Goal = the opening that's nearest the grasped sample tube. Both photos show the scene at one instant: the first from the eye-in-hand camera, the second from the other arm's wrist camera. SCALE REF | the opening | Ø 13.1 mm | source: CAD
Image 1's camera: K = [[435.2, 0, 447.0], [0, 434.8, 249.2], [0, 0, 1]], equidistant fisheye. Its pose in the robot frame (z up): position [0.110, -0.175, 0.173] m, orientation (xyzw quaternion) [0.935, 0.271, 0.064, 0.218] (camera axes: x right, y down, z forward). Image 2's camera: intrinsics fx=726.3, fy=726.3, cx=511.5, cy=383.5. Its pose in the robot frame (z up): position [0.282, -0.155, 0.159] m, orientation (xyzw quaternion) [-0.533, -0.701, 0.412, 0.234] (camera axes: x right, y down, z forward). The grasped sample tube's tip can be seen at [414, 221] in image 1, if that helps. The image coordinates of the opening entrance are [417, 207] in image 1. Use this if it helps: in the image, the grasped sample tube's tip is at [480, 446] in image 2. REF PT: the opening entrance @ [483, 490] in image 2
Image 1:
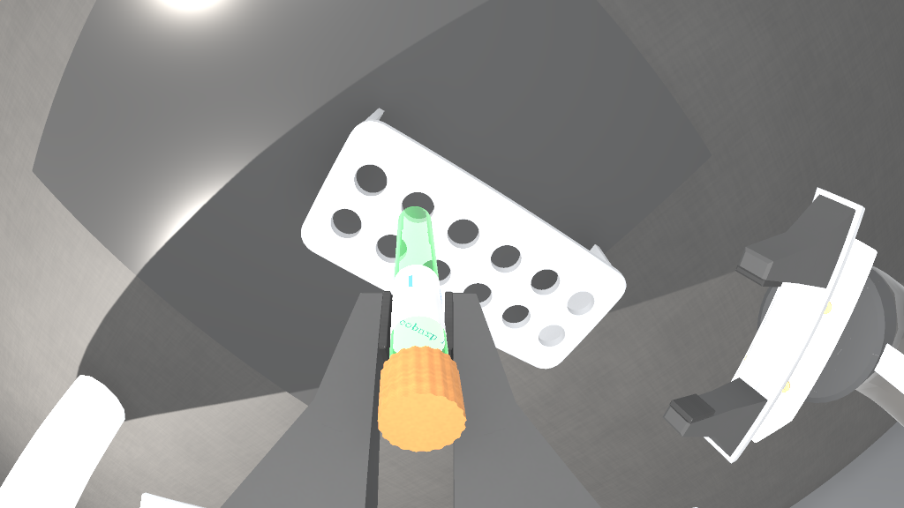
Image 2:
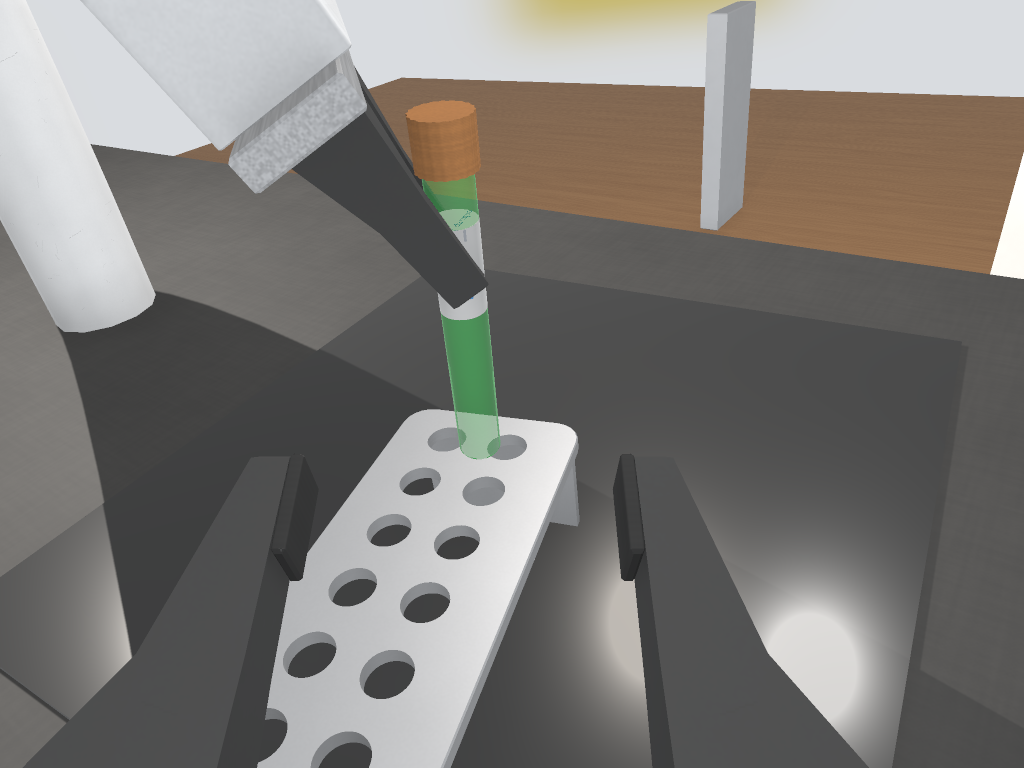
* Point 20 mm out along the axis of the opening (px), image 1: [414, 227]
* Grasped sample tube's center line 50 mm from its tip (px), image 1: [416, 290]
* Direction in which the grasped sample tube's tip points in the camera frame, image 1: [-0.08, -0.41, 0.91]
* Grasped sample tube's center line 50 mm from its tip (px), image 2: [462, 298]
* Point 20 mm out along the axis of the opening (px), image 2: [474, 439]
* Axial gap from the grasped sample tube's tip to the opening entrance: 16.9 mm
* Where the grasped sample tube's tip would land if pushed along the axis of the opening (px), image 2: [487, 489]
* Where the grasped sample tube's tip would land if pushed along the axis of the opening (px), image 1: [417, 204]
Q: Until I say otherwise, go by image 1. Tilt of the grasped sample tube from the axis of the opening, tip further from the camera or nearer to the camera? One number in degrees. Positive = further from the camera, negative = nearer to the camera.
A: 3
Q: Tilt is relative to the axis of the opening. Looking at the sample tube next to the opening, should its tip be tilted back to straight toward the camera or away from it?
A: Its tip should be tilted back toward the camera.
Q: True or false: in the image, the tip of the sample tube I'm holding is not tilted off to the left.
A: False
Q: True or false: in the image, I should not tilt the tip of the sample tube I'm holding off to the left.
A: True
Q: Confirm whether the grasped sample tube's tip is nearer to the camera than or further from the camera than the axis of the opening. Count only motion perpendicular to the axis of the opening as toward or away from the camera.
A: Nearer
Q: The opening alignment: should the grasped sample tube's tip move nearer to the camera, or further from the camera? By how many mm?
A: Further, 1.2 mm
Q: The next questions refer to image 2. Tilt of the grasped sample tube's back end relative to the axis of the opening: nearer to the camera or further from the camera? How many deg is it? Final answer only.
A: Nearer, 4°
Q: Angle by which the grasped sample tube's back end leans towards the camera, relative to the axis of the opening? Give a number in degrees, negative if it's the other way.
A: 4
